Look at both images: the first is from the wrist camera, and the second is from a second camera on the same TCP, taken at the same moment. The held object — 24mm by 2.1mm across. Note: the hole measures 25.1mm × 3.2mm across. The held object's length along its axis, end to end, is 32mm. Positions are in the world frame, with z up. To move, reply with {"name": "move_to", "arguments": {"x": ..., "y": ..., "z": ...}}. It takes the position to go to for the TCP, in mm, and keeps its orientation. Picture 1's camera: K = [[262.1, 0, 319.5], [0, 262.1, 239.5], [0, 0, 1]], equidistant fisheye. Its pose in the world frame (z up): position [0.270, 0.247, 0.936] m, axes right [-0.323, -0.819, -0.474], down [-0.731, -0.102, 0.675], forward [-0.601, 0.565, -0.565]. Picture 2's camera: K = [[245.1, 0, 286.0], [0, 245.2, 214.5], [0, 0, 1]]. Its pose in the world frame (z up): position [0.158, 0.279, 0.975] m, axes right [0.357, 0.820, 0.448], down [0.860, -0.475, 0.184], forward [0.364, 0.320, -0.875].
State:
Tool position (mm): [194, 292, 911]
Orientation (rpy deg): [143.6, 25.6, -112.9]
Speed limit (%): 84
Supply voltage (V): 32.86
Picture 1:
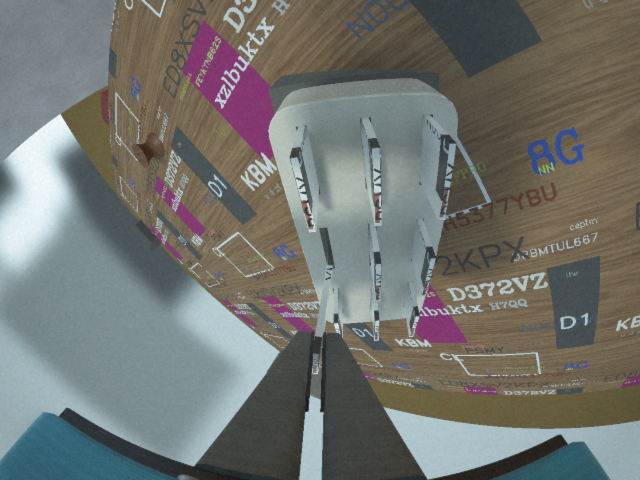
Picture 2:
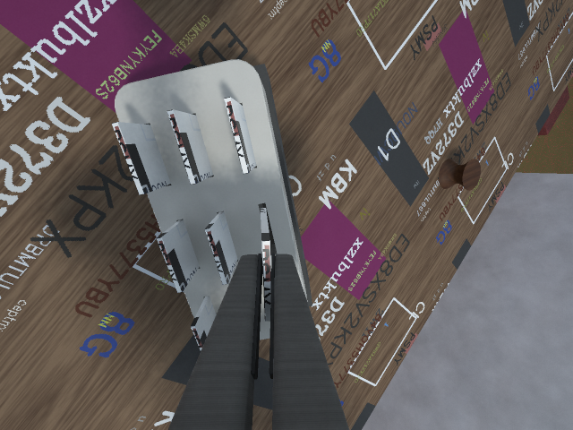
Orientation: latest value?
[143.6, 25.6, -112.9]
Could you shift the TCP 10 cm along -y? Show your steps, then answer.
Now at [194, 292, 911]
Move by [0, -100, 0]
x: 194 + 0 = 194
y: 292 - 100 = 192
z: 911 + 0 = 911
=> {"name": "move_to", "arguments": {"x": 194, "y": 192, "z": 911}}
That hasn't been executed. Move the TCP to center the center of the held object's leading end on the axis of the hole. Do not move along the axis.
{"name": "move_to", "arguments": {"x": 197, "y": 291, "z": 911}}
